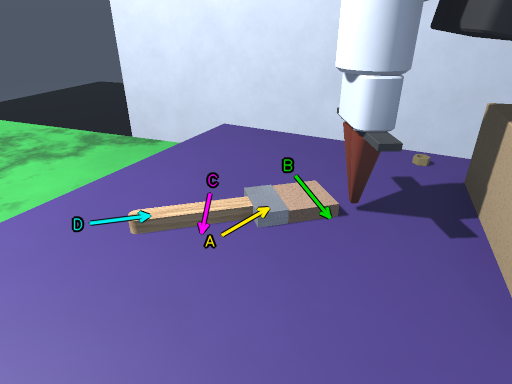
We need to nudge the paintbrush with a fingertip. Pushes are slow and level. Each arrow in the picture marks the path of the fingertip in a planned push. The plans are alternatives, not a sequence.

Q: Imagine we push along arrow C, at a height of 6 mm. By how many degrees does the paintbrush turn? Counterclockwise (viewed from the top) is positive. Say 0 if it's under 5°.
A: 27

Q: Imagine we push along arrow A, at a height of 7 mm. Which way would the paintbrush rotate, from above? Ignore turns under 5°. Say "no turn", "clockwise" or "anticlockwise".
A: anticlockwise

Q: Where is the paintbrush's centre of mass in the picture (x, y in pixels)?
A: (254, 206)
